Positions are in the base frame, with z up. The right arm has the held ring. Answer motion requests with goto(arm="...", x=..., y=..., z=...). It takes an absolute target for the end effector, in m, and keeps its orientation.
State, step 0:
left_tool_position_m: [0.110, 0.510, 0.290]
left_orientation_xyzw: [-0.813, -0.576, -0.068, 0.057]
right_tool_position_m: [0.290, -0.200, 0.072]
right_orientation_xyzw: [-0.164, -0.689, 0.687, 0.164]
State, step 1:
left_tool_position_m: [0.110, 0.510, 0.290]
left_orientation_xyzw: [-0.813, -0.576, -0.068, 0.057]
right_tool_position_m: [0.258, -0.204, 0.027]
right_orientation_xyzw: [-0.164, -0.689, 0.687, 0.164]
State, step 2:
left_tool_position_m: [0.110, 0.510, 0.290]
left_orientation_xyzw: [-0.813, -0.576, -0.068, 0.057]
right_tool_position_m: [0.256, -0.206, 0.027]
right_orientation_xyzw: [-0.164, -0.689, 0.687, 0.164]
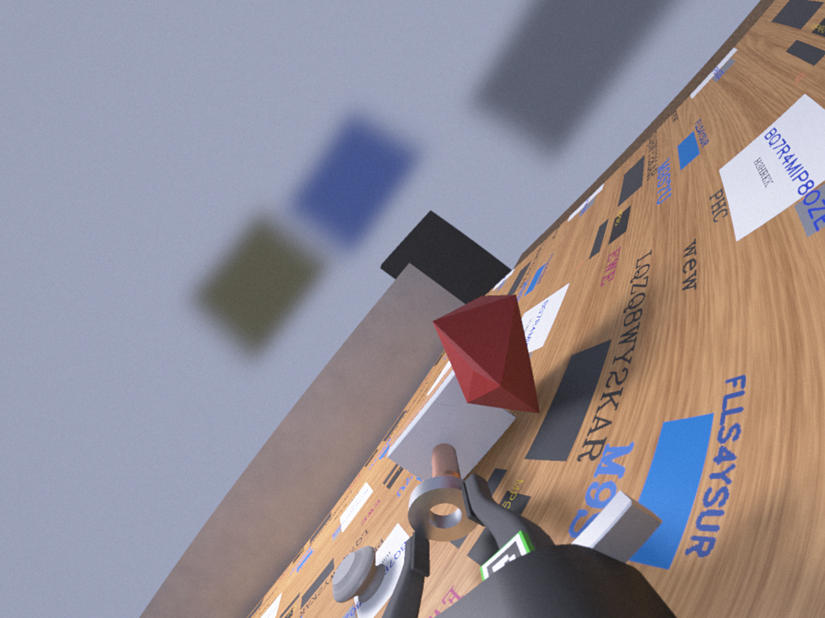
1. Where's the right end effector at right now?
[0.256, -0.206, 0.027]
